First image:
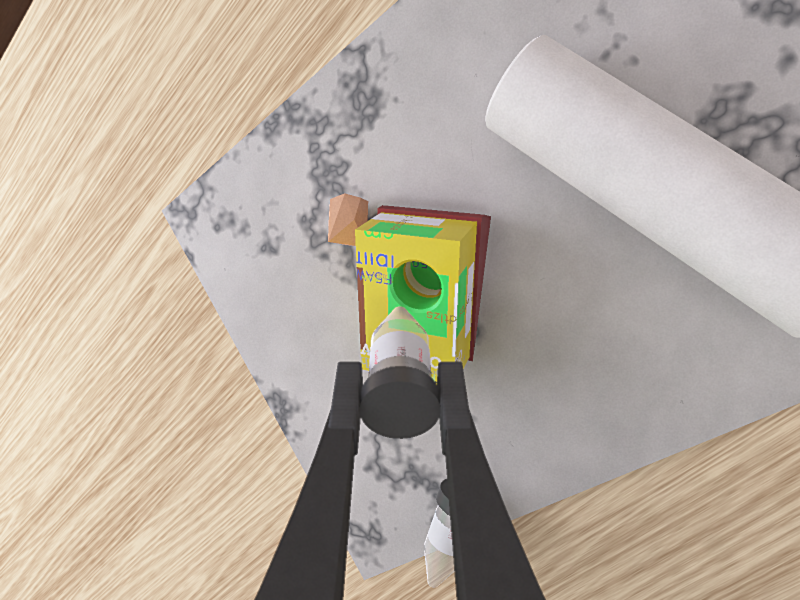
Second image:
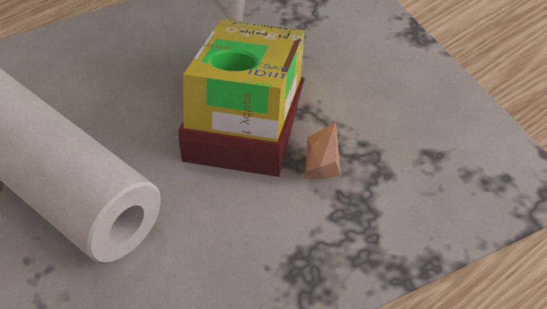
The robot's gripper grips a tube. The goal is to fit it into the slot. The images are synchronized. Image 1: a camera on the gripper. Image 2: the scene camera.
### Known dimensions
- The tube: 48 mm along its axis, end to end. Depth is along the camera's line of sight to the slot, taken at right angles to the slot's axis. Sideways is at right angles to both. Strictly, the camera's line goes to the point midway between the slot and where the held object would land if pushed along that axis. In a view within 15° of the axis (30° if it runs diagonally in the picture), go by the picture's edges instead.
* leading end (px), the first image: (400, 311)
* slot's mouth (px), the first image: (415, 286)
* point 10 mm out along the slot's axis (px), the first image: (406, 297)
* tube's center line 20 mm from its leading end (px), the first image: (400, 347)
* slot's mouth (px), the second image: (233, 59)
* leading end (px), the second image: (237, 22)
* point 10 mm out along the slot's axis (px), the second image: (234, 38)
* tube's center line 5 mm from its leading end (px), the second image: (233, 11)
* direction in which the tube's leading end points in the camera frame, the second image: [0.26, 0.91, 0.31]
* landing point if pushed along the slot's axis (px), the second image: (235, 56)
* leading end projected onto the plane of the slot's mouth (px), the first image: (414, 294)

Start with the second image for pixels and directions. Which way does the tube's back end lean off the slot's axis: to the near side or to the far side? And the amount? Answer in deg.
14° to the far side

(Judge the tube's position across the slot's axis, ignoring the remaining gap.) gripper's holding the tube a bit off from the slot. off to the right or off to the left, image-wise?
to the right

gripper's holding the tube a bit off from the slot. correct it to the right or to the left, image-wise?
to the left

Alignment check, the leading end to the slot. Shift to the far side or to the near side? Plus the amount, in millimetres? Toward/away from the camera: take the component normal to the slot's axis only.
3.1 mm to the near side

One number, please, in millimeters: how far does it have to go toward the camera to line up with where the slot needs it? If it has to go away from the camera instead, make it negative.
+3.1 mm
